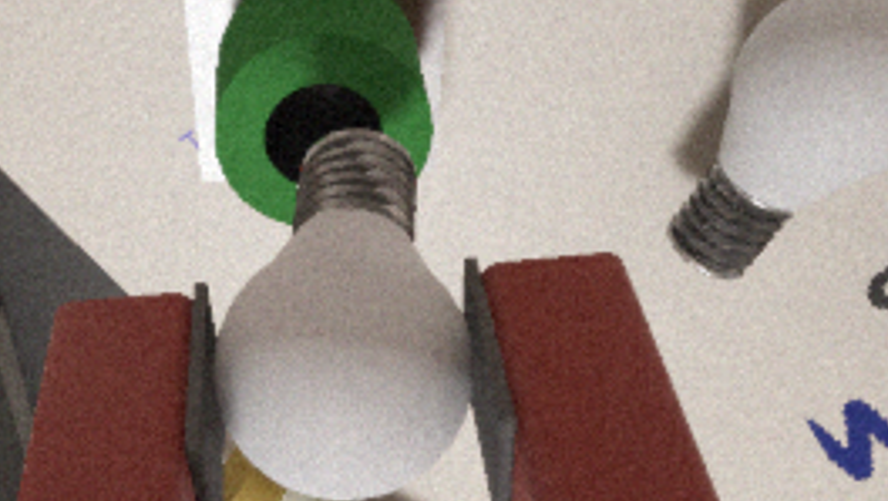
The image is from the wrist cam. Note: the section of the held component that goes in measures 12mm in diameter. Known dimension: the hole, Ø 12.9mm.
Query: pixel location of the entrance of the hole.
[323, 138]
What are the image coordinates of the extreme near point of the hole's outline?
[316, 84]
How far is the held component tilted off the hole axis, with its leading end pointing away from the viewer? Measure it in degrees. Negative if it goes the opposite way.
-7.9
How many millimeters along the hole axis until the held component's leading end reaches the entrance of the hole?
9.3 mm
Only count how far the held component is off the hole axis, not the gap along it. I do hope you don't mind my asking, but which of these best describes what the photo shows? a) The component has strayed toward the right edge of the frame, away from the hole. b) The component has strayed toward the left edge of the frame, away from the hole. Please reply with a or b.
a
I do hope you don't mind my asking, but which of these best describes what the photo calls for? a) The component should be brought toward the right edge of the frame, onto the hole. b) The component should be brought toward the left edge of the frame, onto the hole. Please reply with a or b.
b
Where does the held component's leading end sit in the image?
[358, 172]
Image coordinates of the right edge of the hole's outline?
[382, 130]
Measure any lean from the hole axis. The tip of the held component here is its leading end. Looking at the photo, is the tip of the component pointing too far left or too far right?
It's pointing too far right.
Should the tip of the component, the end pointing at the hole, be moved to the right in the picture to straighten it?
No
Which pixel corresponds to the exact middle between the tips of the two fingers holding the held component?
[339, 324]
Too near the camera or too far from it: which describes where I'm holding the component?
Too near the camera.
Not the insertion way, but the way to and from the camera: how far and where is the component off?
1.1 mm too close to the camera
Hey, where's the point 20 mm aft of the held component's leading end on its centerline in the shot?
[347, 320]
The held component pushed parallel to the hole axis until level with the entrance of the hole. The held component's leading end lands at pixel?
[352, 125]
